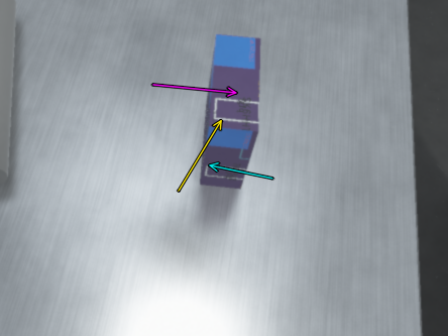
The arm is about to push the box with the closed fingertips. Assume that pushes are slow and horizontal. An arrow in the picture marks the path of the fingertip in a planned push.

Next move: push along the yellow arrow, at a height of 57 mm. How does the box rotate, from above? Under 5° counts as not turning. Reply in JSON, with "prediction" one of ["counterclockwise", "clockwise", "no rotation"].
{"prediction": "no rotation"}
